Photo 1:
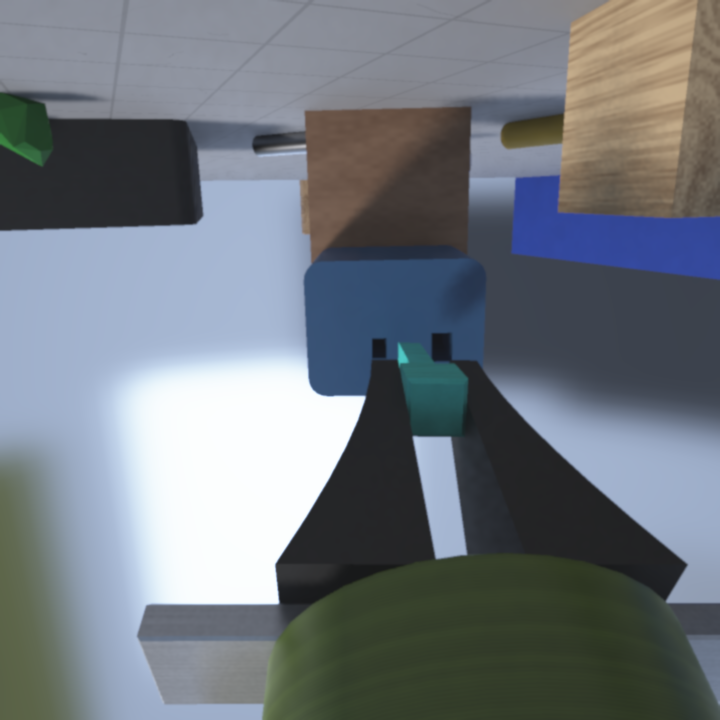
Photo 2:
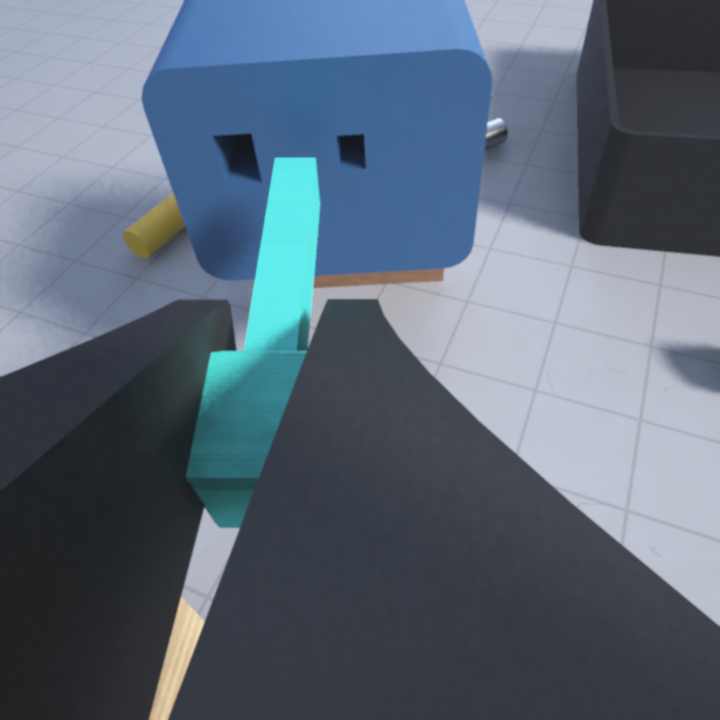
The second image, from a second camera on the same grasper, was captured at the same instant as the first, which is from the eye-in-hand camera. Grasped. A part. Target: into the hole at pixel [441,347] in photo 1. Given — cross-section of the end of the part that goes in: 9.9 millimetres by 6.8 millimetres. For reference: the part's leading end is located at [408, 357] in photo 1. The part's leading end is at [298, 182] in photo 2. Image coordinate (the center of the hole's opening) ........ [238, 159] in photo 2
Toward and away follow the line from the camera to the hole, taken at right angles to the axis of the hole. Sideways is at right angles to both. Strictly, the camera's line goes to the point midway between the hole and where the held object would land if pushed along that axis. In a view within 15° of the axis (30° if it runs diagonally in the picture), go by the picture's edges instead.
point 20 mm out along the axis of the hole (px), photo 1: [449, 363]
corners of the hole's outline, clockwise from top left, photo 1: [431, 333], [452, 332], [452, 361], [431, 361]
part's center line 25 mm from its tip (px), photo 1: [418, 374]
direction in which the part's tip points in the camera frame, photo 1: [-0.02, -0.20, 0.98]
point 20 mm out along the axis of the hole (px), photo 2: [224, 225]
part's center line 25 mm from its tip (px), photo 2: [285, 287]
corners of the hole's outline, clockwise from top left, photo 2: [212, 135], [251, 133], [262, 182], [225, 184]
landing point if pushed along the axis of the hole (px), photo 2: [300, 152]
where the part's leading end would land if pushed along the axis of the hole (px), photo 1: [406, 349]
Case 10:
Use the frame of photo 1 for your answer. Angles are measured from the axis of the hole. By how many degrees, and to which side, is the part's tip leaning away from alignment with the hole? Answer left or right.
4 degrees, left
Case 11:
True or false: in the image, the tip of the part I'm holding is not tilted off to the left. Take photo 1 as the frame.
False
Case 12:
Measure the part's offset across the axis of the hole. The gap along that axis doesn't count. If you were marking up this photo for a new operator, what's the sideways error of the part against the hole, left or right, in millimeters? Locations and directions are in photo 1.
Left, 11.5 mm
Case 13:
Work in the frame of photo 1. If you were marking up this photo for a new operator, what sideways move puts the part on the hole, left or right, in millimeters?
Right, 11.5 mm
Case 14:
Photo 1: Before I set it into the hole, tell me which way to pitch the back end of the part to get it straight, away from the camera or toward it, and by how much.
Away from the camera by 3°
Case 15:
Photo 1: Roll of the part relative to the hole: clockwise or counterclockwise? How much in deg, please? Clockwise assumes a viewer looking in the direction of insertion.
2° clockwise
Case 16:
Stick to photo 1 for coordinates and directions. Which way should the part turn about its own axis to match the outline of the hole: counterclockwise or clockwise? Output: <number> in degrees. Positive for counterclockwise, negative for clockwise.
+2
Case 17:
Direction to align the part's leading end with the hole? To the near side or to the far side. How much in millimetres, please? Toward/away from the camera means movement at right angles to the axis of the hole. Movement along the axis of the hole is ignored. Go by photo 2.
4.3 mm to the far side
